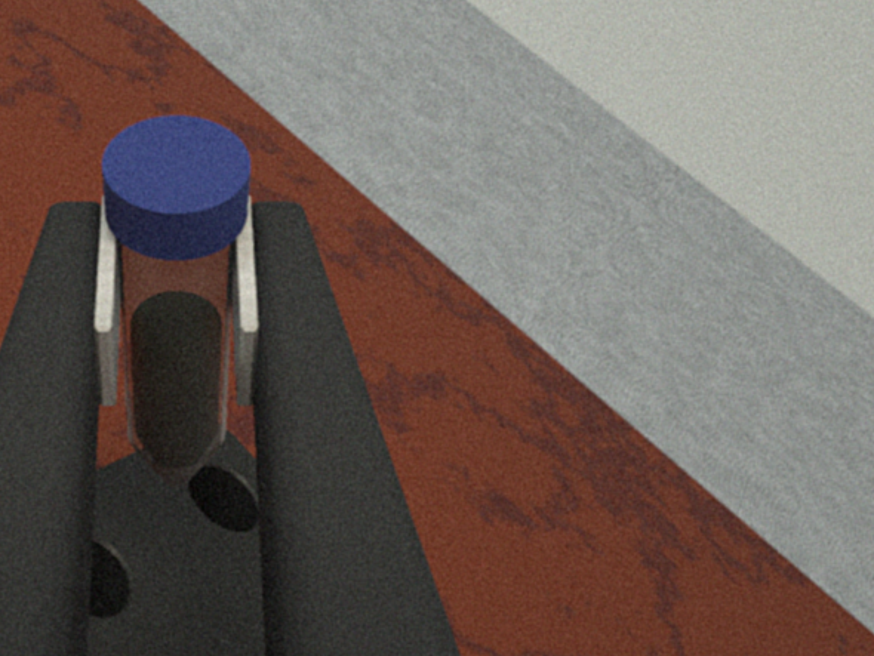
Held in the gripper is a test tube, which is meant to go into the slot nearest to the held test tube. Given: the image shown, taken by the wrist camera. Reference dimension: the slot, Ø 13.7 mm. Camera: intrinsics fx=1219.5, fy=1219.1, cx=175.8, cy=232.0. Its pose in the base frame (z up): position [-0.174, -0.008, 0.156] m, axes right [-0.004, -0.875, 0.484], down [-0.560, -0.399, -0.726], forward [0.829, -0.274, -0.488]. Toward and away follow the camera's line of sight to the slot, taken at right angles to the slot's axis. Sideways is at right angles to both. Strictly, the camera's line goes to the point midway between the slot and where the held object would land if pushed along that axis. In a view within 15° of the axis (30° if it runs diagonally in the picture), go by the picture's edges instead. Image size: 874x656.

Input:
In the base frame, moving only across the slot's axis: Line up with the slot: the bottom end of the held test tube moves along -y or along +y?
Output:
+y
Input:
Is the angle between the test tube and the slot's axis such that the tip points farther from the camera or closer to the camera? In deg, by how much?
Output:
23.3° farther
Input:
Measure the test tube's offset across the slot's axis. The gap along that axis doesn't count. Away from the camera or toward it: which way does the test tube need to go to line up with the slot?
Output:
toward
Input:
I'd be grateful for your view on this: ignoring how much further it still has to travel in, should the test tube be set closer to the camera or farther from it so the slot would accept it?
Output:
closer
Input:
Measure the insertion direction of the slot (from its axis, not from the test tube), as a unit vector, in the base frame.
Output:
[0.00, 0.00, -1.00]
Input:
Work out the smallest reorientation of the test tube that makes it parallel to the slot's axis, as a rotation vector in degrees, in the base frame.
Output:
[29, 11, 0]
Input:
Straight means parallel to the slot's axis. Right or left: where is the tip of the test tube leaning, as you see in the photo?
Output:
right
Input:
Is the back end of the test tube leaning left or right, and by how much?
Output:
Left, 20.5°
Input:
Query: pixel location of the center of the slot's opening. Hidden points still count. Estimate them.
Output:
[89, 573]
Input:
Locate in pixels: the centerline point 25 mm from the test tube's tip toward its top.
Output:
[176, 360]
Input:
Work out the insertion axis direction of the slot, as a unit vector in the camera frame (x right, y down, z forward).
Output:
[-0.48, 0.73, 0.49]
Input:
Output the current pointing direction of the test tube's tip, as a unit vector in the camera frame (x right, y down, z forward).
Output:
[0.00, 0.72, 0.70]
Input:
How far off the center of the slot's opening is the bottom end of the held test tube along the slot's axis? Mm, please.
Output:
22.2 mm
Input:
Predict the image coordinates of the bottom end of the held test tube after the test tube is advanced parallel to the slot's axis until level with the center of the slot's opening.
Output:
[102, 573]
